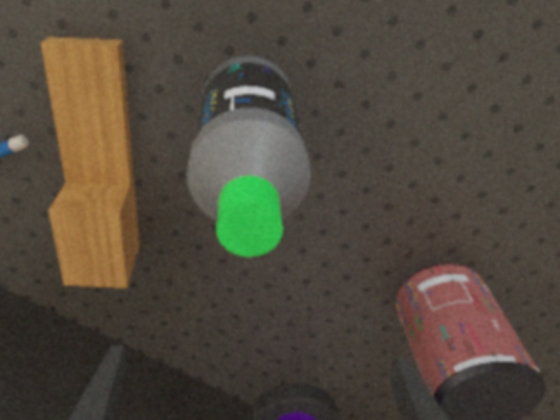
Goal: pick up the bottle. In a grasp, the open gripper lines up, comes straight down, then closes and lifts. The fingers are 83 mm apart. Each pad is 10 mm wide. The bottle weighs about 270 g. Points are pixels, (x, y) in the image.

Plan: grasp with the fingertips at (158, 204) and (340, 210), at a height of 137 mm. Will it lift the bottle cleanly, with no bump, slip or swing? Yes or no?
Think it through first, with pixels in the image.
Way in: clear.
The fingers overlap it by 17 mm from their tips.
Width at the pads: 27 mm
Once gripped, the pads press on it head-on.
Weight: about 270 g
Center of mass: (247, 141), 1 mm horizontally from the middle of where it's gripped
The pads can hold that.
Answer: Yes
